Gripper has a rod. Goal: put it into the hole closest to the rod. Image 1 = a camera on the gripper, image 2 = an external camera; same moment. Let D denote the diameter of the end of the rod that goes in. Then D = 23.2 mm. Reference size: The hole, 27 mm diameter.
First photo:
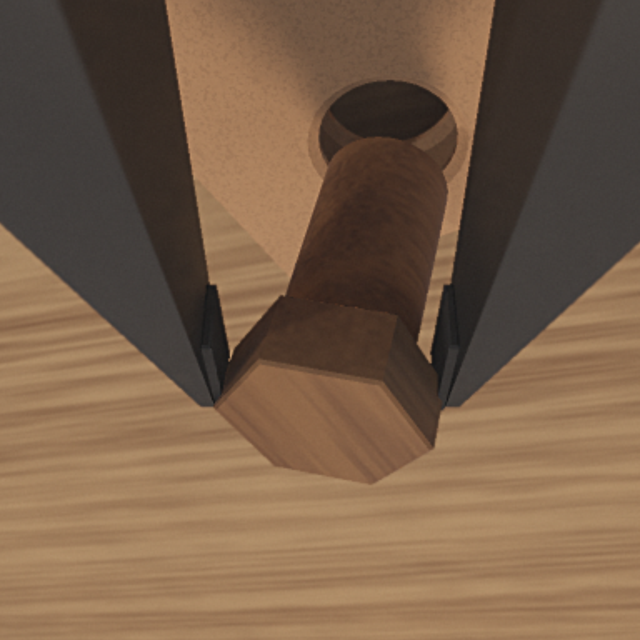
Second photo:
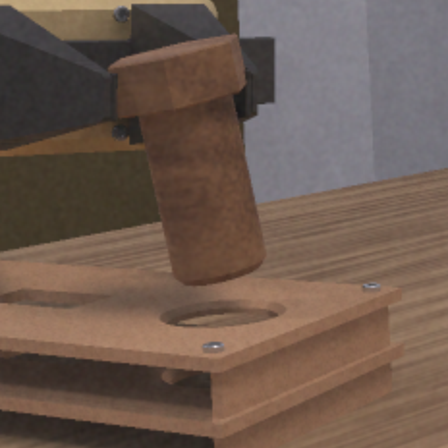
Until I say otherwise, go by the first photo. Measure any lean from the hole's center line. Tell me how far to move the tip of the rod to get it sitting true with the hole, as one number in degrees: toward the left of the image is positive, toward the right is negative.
9°
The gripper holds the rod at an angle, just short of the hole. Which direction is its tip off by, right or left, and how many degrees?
Right, 9 degrees
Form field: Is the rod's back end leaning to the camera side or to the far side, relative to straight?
The back end leans 2° to the camera side.
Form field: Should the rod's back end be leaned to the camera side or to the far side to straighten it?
The back end should be leaned 2° to the far side.
